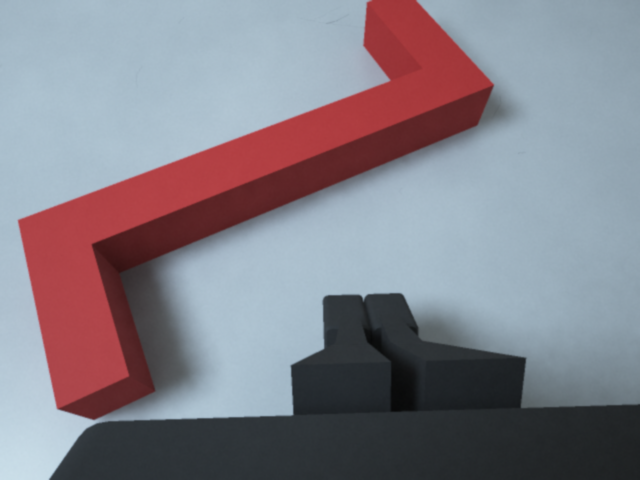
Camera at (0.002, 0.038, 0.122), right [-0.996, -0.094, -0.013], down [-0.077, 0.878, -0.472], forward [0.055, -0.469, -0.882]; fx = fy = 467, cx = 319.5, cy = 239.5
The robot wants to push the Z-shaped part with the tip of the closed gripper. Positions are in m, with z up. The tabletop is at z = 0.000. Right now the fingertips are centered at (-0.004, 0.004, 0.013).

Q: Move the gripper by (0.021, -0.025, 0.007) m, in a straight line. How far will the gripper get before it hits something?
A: All the way

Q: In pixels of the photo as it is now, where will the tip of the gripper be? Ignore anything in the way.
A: (286, 220)

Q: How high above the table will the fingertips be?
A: 0.020 m
